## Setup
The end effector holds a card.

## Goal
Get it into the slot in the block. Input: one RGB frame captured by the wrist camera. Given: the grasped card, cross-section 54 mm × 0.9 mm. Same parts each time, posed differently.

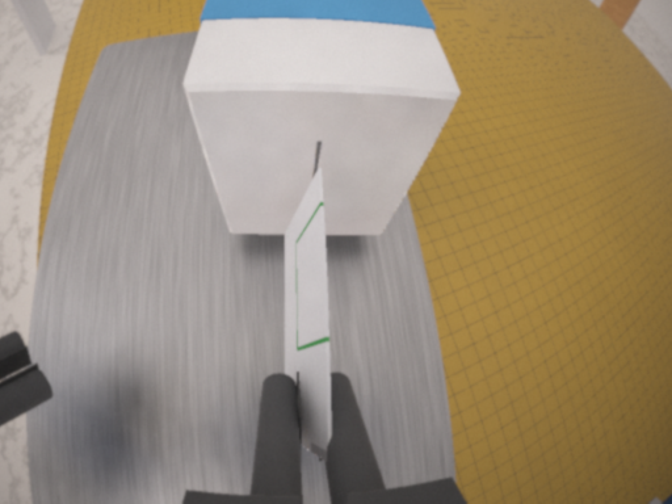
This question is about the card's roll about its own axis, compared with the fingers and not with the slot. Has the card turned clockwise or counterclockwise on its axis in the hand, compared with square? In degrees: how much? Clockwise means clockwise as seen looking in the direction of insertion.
Clockwise, 11°
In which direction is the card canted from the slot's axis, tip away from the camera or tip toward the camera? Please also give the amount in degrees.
0°
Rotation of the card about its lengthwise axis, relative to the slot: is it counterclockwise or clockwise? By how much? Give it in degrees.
Clockwise, 11°
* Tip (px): (299, 206)
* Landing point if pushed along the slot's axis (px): (299, 180)

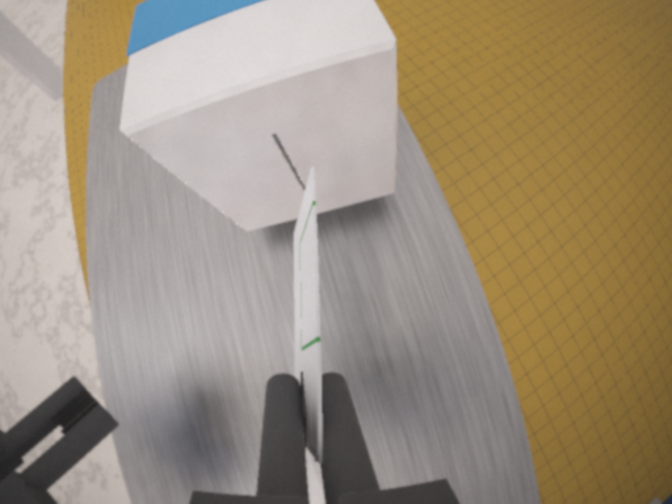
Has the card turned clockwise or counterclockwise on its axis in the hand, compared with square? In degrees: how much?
Clockwise, 5°
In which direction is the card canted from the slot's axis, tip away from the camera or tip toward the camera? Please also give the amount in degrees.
Away, 6°
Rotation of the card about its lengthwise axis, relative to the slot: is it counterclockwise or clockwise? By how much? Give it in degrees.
Clockwise, 20°
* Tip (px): (302, 206)
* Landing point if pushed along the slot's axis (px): (295, 173)

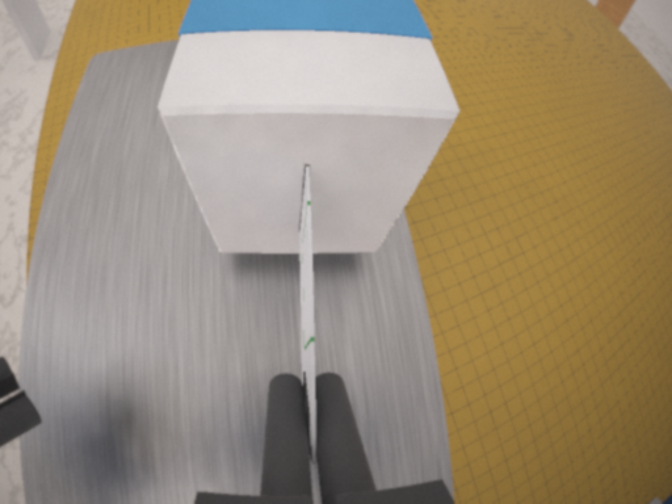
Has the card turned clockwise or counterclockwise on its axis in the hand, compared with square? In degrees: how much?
0°
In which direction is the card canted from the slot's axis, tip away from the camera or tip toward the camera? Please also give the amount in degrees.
0°
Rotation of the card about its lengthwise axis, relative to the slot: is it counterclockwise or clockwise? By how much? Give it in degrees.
0°
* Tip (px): (303, 206)
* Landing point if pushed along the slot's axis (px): (303, 204)

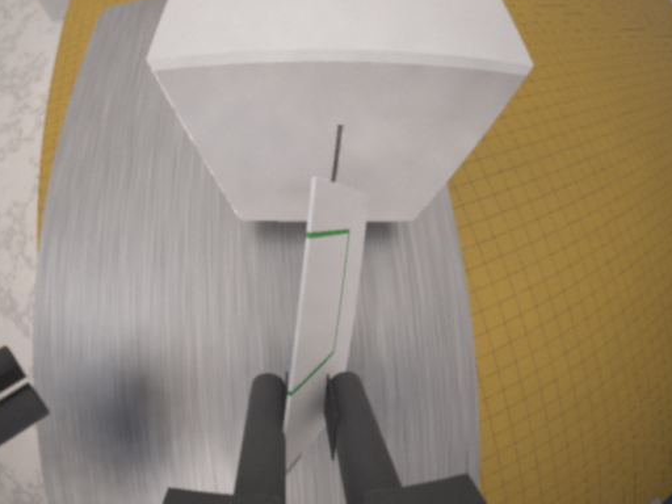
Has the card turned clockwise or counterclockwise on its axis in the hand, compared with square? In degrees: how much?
Counterclockwise, 26°
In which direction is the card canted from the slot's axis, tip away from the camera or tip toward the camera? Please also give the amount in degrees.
Toward, 19°
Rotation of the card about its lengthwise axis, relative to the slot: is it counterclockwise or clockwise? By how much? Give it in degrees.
Counterclockwise, 21°
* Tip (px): (347, 186)
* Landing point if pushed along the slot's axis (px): (346, 161)
